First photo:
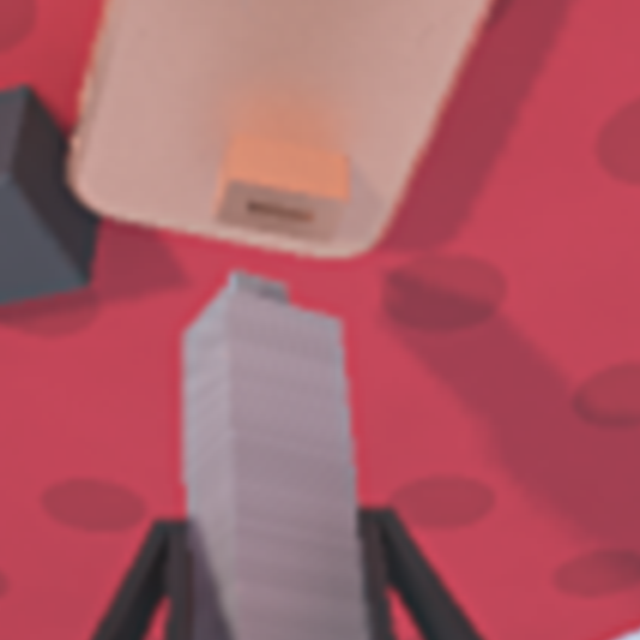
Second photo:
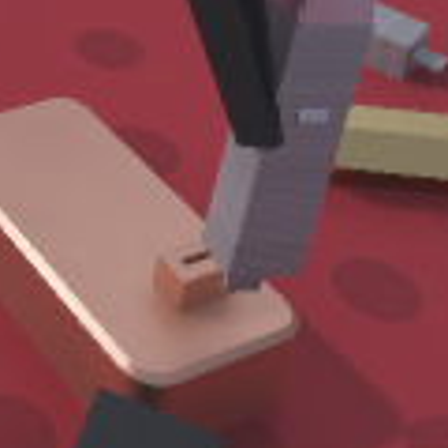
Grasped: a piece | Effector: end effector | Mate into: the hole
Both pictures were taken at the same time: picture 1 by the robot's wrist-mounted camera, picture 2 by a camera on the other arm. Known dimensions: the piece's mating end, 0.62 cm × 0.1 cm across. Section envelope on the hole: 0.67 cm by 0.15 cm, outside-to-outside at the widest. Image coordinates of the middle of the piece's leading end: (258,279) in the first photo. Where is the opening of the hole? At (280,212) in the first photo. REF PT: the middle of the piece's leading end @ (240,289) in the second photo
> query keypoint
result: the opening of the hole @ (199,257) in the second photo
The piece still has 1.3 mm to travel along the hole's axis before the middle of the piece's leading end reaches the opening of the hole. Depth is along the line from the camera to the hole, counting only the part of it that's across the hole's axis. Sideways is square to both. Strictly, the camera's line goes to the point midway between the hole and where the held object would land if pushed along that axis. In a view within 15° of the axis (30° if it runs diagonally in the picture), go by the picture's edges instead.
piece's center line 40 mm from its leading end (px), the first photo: (278,618)
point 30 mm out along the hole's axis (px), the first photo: (269,456)
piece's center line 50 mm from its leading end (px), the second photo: (318,16)
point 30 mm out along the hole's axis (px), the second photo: (227,104)
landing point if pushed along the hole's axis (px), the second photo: (239,296)
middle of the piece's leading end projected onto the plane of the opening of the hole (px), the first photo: (259,270)

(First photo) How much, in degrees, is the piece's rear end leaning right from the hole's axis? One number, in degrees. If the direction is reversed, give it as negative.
5

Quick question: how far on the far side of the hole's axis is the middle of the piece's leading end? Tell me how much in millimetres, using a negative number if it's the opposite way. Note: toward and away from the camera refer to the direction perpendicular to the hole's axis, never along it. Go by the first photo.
9

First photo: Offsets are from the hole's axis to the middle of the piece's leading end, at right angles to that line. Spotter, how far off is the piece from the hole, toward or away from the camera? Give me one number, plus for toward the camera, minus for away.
-9 mm

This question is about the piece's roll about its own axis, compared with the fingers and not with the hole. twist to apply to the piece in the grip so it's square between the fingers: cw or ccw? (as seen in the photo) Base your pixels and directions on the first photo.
ccw

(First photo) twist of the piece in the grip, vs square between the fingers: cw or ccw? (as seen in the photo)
cw

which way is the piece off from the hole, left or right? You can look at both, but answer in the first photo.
left

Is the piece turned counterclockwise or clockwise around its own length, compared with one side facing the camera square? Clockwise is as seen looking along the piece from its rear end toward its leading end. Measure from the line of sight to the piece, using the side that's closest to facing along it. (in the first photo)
clockwise
